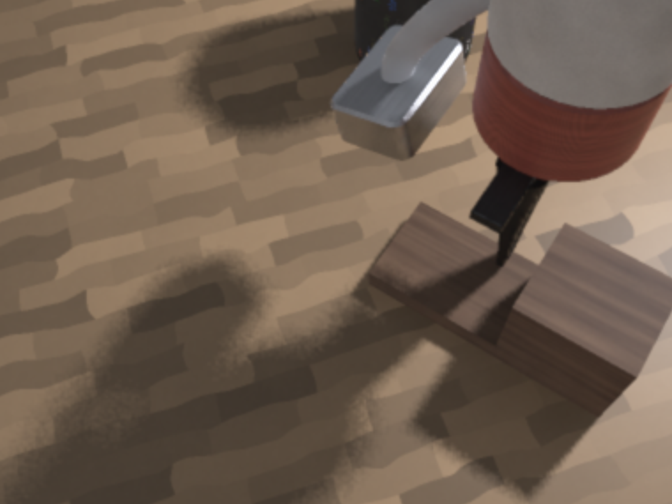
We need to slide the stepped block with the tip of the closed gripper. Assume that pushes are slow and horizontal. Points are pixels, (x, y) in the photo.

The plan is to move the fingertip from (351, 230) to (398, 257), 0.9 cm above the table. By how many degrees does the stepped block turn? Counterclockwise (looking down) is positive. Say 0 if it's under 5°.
0
